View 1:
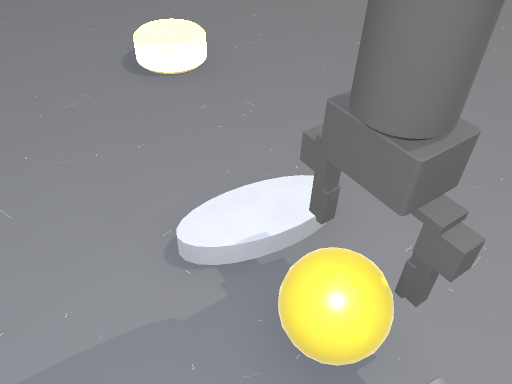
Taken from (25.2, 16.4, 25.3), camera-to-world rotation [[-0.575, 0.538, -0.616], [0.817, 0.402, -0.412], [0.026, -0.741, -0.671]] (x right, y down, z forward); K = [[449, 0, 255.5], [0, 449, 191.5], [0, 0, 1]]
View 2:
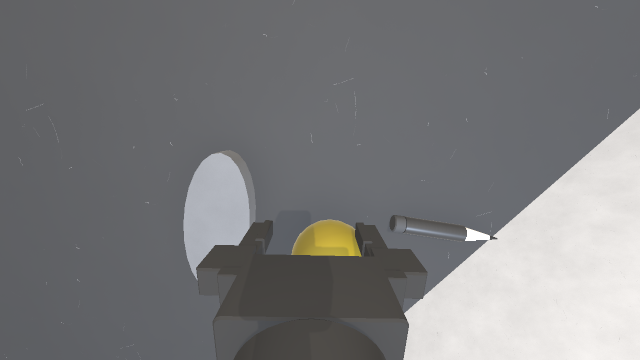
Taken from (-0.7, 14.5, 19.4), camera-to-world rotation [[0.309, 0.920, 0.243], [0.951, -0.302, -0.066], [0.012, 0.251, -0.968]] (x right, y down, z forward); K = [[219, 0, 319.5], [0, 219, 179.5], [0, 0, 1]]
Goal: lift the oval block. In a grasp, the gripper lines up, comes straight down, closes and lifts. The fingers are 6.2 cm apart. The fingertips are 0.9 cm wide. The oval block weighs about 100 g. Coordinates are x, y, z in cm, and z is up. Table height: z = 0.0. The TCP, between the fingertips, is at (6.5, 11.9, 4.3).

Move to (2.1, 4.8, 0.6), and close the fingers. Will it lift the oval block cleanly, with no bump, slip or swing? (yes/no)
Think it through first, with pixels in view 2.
Open fingertips: (188, 187) and (258, 189)
Their height above the table: 0.6 cm
Way in: clear.
The fingers overlap it by 1.3 cm from their tips.
Width at the pads: 5.0 cm
Once gripped, the pads press on it about 10° from head-on.
Weight: about 100 g
Center of mass: (221, 223), 3.2 cm horizontally from the middle of where it's gripped
The pads can hold that.
Answer: yes

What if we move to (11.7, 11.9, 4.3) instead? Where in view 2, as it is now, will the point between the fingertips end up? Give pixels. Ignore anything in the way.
(334, 283)

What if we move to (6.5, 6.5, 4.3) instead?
(248, 248)
